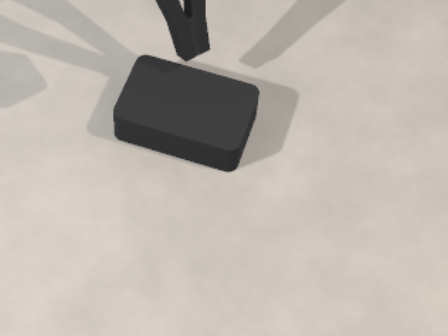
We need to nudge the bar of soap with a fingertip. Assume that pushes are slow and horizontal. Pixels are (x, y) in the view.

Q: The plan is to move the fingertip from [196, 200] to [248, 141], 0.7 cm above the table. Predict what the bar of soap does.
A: It slides, and turns counterclockwise by about 35° (seen from above).
